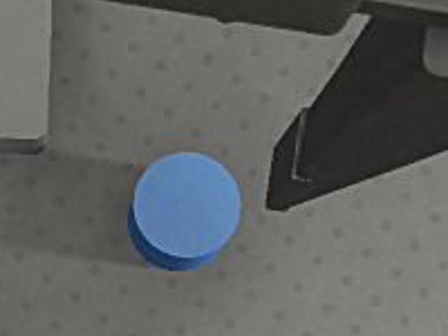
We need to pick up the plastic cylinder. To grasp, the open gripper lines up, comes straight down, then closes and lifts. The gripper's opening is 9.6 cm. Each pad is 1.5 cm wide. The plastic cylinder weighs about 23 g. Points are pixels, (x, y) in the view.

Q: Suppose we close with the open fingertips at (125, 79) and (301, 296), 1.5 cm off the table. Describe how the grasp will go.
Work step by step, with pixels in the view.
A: Way in: clear.
The fingers overlap it by 1.1 cm from their tips.
Width at the pads: 3.2 cm
Once gripped, the pads press on it about 20° from head-on.
Weight: about 23 g
Center of mass: (182, 213), 1.3 cm horizontally from the middle of where it's gripped
The pads can hold that.
Answer: It's held firmly, and lifts cleanly.
